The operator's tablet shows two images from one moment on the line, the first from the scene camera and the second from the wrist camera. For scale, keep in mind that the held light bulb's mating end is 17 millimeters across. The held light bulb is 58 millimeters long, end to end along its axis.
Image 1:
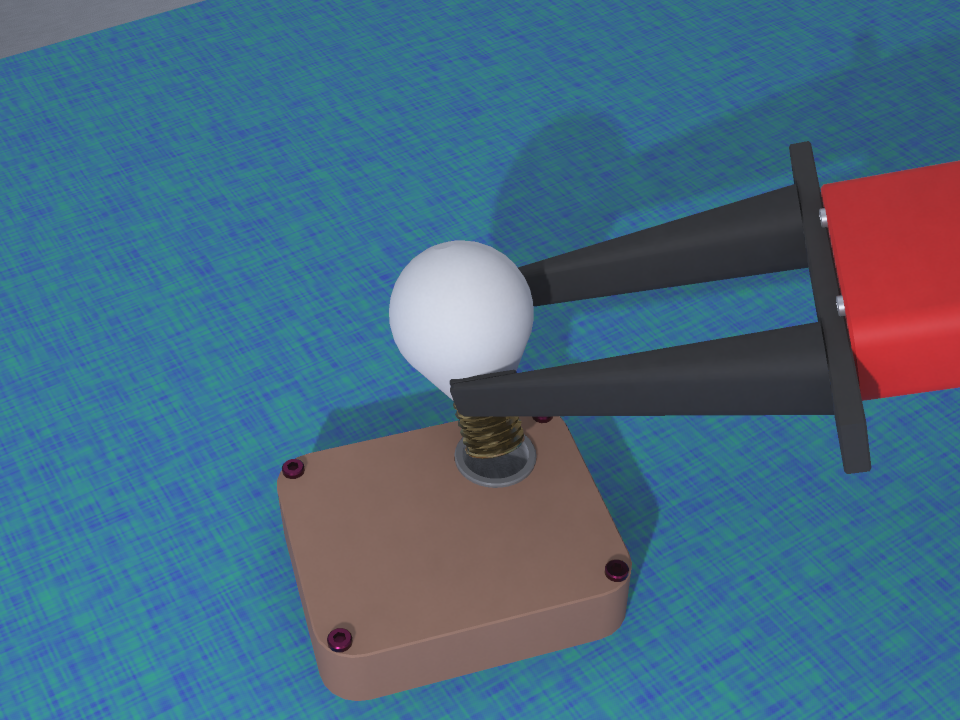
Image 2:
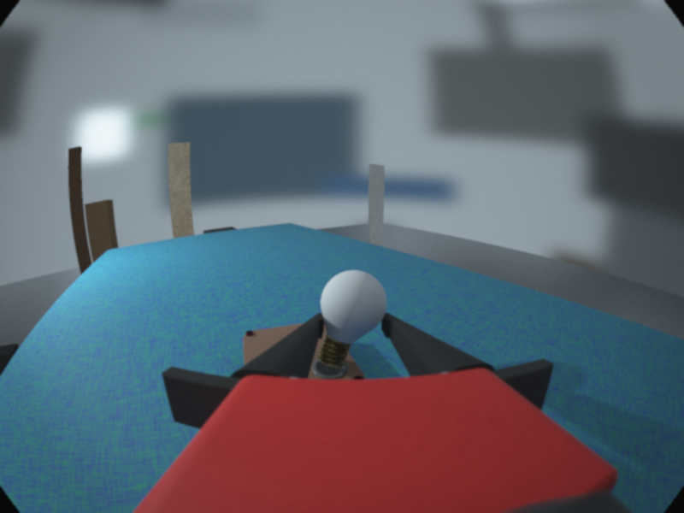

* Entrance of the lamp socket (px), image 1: (495, 453)
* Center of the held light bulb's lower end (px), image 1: (495, 445)
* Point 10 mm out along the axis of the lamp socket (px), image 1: (495, 428)
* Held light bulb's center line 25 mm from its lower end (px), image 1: (473, 361)
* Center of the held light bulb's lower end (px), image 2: (329, 361)
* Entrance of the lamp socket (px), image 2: (330, 365)
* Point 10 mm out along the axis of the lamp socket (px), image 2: (330, 353)
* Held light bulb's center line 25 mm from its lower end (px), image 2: (344, 324)
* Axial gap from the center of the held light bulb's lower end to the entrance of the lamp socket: 3.5 mm
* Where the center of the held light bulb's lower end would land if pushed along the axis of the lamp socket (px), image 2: (330, 365)
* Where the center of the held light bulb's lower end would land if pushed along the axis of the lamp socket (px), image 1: (495, 454)

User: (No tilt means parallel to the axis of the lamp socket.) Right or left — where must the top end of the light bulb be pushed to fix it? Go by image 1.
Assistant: It must be pushed to the right.

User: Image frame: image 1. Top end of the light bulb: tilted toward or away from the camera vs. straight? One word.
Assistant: away

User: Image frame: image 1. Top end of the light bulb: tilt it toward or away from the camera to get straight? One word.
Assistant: toward

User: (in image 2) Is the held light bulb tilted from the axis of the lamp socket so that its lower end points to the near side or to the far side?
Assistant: Near side

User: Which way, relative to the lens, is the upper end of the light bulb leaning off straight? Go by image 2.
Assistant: Away from the lens
